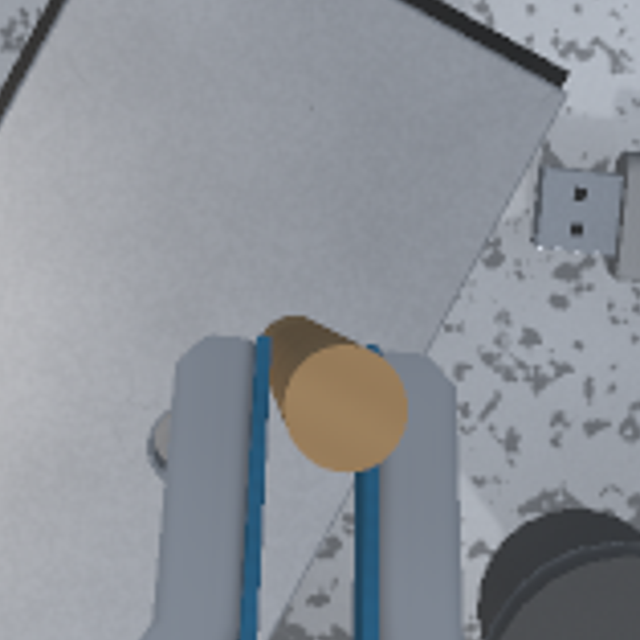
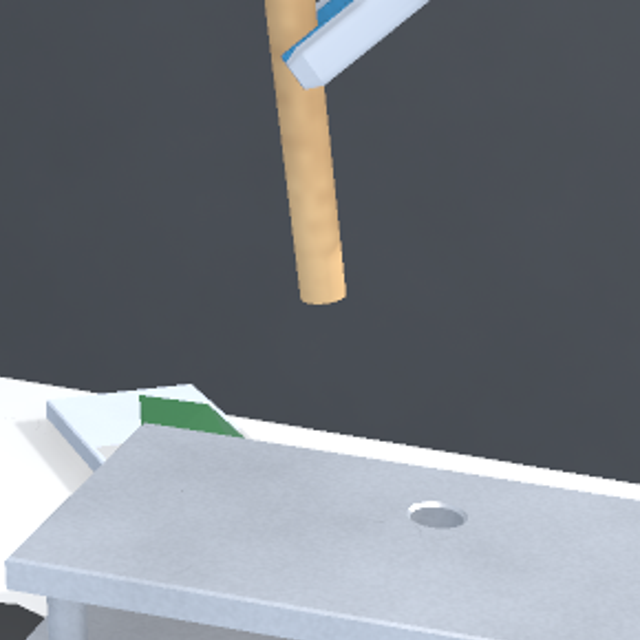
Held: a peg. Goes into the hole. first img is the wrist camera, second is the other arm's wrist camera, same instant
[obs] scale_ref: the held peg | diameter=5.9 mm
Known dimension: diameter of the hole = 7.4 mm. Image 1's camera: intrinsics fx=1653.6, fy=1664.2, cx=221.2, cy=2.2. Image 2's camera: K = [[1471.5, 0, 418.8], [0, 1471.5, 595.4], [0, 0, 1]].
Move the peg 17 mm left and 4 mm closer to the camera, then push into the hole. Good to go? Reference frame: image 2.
No. That move goes the wrong way. Tilt the peg's rear end 9 degrees right and 3 degrees farther from the camera, pivoting on its tip. Move the peg 17 mm right and 4 mm closer to the camera. Then push it straight in.
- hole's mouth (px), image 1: (189, 447)
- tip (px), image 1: (294, 352)
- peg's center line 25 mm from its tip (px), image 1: (310, 370)
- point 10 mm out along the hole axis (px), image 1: (188, 477)
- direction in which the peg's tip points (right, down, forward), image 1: [0.00, 0.16, 0.99]
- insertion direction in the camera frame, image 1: [0.00, -0.01, 1.00]
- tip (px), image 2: (323, 295)
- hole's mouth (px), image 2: (437, 514)
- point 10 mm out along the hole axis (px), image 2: (444, 447)
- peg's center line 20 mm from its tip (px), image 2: (305, 139)
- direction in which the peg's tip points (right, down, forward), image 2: [0.07, 0.85, 0.52]
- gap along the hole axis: 28 mm
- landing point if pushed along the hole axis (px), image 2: (312, 493)
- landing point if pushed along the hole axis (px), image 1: (280, 289)
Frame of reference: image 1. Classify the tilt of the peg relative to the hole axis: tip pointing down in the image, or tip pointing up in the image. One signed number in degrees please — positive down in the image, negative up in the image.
10
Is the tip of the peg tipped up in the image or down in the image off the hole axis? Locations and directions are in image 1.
down
